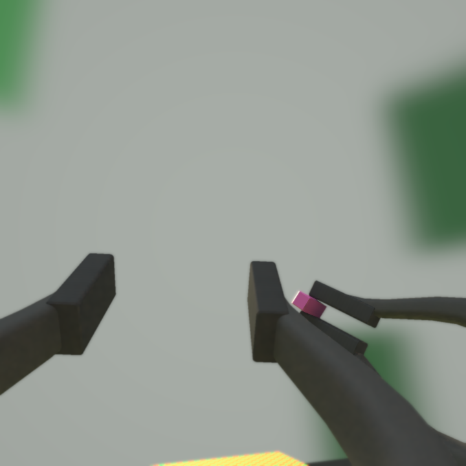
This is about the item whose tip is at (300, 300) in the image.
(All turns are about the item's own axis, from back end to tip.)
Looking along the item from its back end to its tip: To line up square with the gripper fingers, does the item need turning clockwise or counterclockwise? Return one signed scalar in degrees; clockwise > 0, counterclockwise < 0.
7
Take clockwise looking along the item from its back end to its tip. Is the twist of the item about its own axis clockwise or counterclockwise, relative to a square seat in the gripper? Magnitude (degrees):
Counterclockwise, 7°
